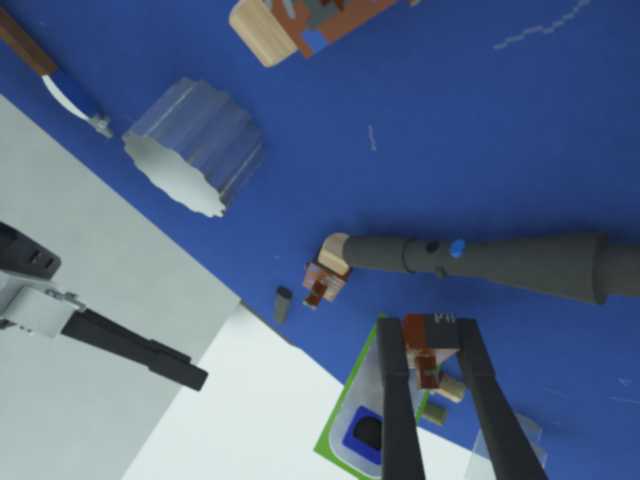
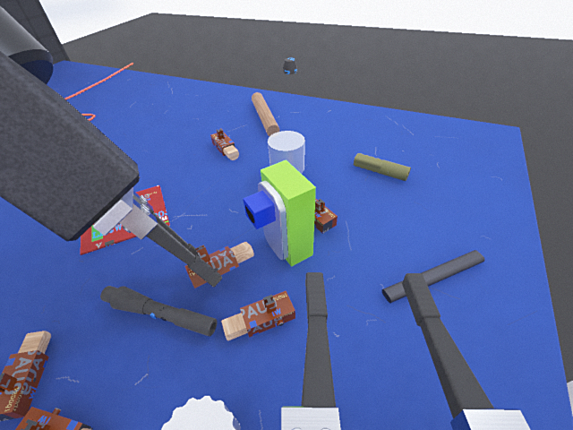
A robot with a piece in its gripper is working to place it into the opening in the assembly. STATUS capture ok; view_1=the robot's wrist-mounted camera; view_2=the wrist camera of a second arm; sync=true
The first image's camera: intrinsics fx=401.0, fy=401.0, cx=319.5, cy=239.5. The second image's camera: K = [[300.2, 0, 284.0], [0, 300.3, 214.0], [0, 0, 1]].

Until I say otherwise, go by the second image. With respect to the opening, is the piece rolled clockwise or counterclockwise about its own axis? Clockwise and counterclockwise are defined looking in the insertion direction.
Counterclockwise
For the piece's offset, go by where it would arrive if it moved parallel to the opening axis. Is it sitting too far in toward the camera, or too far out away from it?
Too far out away from it
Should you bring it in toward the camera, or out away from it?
In toward the camera
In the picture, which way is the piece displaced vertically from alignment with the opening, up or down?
Down
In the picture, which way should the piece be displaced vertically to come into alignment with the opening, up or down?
Up
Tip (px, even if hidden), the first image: [405, 358]
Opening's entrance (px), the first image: [370, 434]
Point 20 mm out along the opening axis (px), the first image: [376, 433]
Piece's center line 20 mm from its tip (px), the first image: [416, 347]
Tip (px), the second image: [249, 247]
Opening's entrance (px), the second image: [249, 214]
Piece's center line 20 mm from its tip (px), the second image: [223, 260]
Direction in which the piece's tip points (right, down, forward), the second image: [0.86, -0.40, 0.33]
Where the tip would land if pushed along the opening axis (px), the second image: [255, 245]
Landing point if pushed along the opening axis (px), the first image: [403, 360]
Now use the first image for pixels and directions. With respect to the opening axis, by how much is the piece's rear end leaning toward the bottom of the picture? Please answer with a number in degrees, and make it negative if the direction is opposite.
0
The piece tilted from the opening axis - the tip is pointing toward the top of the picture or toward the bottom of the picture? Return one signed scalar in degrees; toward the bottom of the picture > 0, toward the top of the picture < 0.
0
